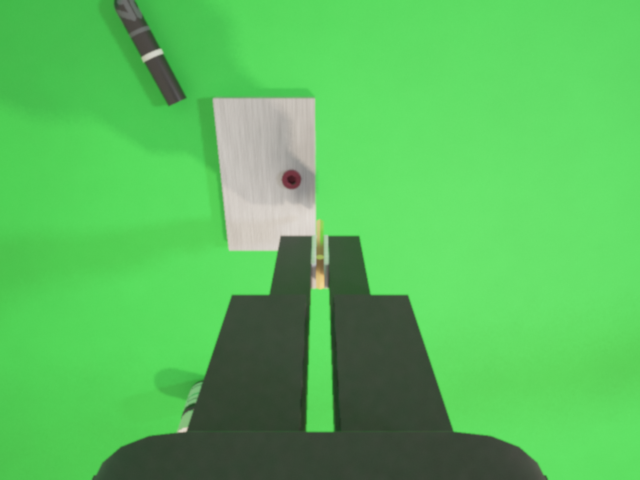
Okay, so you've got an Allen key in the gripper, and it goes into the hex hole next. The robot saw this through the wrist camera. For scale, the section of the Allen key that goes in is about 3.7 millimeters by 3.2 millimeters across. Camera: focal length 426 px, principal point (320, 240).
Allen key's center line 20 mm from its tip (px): (320, 242)
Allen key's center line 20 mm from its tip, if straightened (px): (320, 241)
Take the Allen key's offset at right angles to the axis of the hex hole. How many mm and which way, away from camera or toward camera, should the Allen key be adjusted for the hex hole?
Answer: 17 mm toward the camera.
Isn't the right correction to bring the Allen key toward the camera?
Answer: Yes
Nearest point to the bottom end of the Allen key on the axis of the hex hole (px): (290, 185)
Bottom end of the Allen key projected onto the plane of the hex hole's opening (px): (320, 216)
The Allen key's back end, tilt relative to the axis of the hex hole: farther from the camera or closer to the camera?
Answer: Farther
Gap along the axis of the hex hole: 8 mm
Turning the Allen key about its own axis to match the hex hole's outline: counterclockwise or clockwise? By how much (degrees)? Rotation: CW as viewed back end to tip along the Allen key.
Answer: Unclear from this view: probably between 25° clockwise and 7° counterclockwise. I'd look again from closer, or from another side.
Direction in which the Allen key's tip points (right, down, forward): [0.00, -0.47, 0.88]
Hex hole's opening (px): (291, 180)
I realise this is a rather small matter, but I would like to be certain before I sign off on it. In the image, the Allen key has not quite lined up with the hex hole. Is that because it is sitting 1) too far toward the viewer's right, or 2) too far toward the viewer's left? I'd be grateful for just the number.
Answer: 1
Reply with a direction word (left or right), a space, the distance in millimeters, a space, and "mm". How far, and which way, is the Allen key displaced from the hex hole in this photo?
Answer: right 15 mm
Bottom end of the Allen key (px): (320, 222)
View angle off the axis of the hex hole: 19°
